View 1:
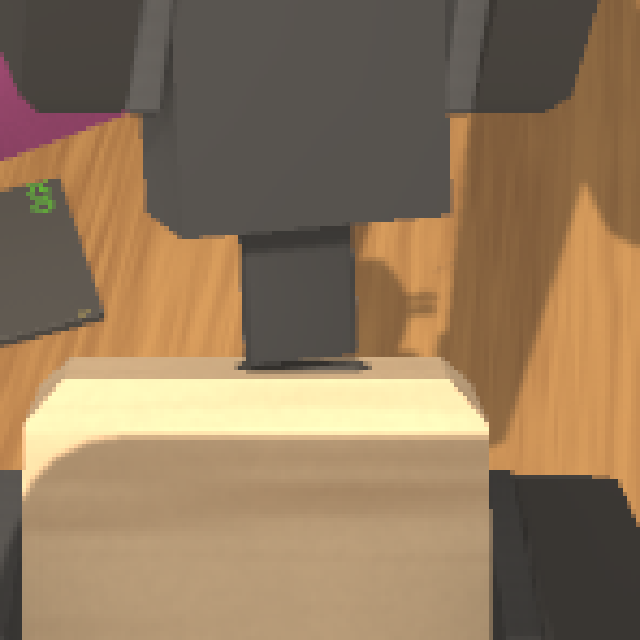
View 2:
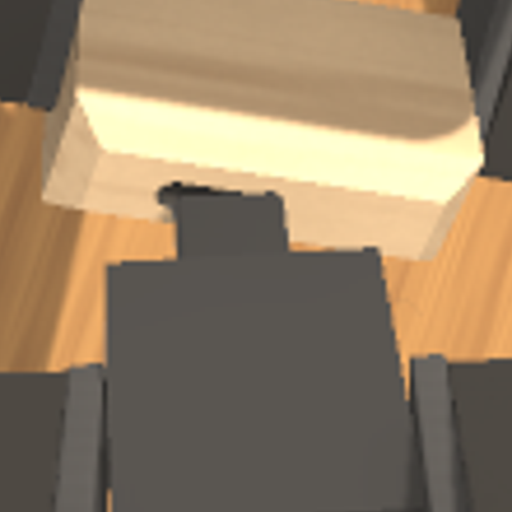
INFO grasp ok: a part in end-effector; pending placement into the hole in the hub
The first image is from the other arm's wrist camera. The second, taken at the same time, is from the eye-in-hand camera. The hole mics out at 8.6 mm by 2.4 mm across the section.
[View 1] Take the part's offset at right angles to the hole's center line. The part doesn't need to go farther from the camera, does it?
Yes, it does.
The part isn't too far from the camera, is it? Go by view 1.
No, it isn't.
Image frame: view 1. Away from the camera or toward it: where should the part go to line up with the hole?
Away from it
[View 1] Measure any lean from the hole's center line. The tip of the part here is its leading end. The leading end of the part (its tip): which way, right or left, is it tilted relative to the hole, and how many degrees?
Right, 3°
